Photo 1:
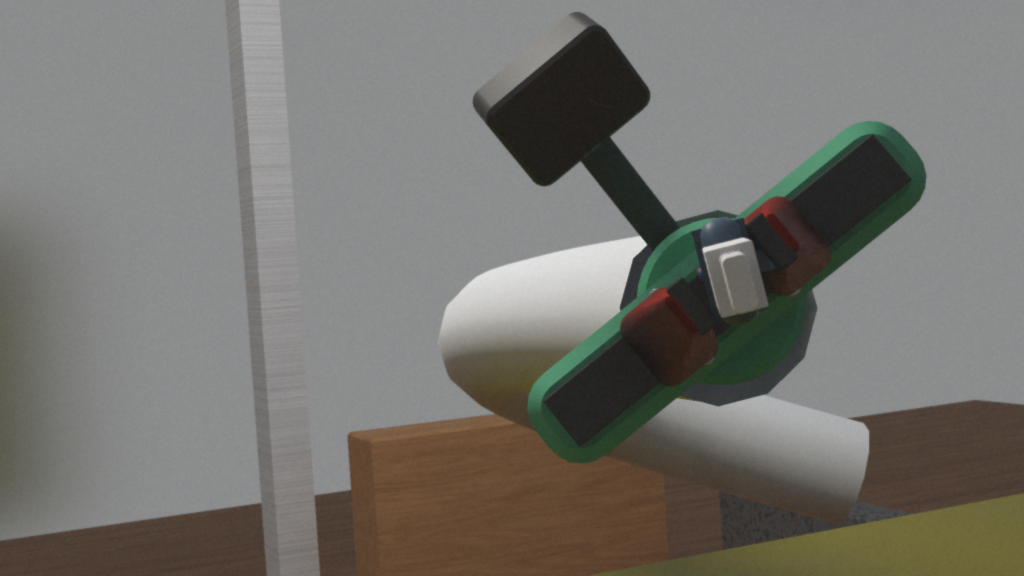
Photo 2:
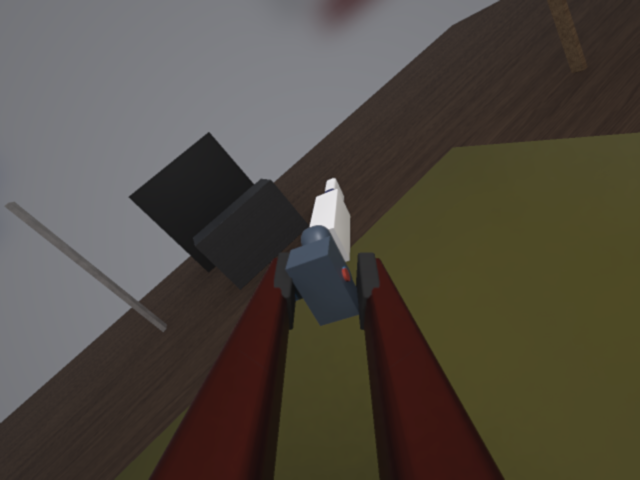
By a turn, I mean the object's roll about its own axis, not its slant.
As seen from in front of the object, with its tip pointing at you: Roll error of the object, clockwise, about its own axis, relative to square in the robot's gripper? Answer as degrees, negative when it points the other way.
25
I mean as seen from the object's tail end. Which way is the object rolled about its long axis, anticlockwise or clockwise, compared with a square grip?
anticlockwise
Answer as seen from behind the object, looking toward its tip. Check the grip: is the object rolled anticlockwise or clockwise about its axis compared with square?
anticlockwise
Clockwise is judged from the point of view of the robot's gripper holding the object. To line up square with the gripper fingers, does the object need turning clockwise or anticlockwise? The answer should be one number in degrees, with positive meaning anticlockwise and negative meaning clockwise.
-25
